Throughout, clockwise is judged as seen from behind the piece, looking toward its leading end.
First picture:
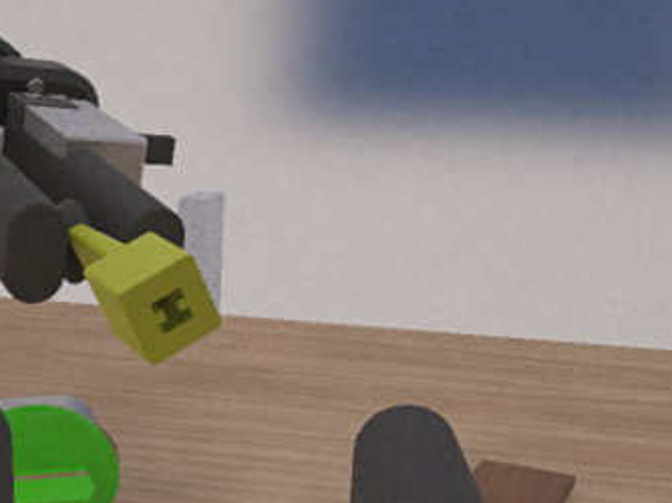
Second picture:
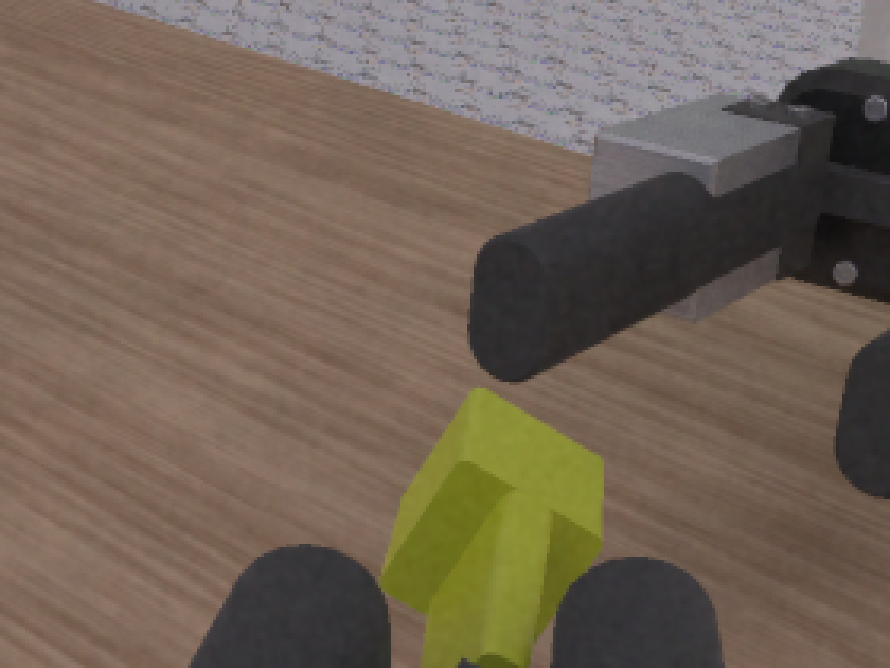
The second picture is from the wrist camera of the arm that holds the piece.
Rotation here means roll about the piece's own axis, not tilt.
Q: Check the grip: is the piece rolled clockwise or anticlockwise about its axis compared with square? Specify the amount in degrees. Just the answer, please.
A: 30.7 degrees clockwise
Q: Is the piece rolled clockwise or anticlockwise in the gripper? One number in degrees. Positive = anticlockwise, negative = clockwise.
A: -30.7
